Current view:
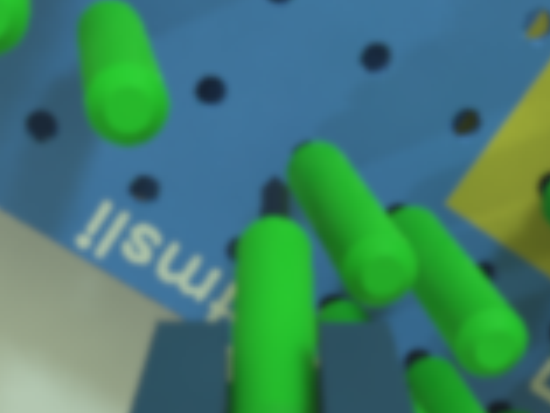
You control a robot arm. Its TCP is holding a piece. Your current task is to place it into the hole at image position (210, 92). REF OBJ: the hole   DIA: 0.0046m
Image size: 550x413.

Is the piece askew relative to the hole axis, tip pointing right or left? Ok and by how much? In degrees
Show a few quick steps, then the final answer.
Tip at (274, 176)
50 mm back along its center line: (273, 357)
If it were straight, that would be at (345, 307)
The difference has a component of 70.7 px left
At about 9.43 px/mm, that's 70.7 / 9.43 = 7.5 mm
Its rear end leans asin(7.5 / 50) = 9° that way, so its tip points right
=> right, 9°
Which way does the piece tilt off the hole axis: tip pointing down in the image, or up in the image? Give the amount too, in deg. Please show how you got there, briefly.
Tip at (274, 176)
50 mm back along its center line: (273, 357)
If it were straight, that would be at (345, 307)
The difference has a component of 48.9 px down in the image
At about 8.86 px/mm, that's 48.9 / 8.86 = 5.5 mm
Its rear end leans asin(5.5 / 50) = 6° that way, so its tip points up in the image
=> up, 6°
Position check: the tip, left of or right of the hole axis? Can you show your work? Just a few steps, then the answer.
Tip at (274, 176), hole at (210, 92)
Gap along the axis ≈ 21.5 mm
Pushed straight in, it lands at (253, 137)
Its miss has a component of 41.9 px right
Scale that way ≈ 6.75 px/mm
Offset = 41.9 / 6.75 = 6.2 mm
=> right
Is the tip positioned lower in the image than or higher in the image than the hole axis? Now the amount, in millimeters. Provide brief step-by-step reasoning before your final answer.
Tip at (274, 176), hole at (210, 92)
Gap along the axis ≈ 21.5 mm
Pushed straight in, it lands at (253, 137)
Its miss has a component of 46.9 px down in the image
Scale that way ≈ 6.76 px/mm
Offset = 46.9 / 6.76 = 6.9 mm
=> lower, 6.9 mm
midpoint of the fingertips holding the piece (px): (273, 385)
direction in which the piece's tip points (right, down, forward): [-0.02, -0.53, 0.85]
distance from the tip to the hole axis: 9.3 mm
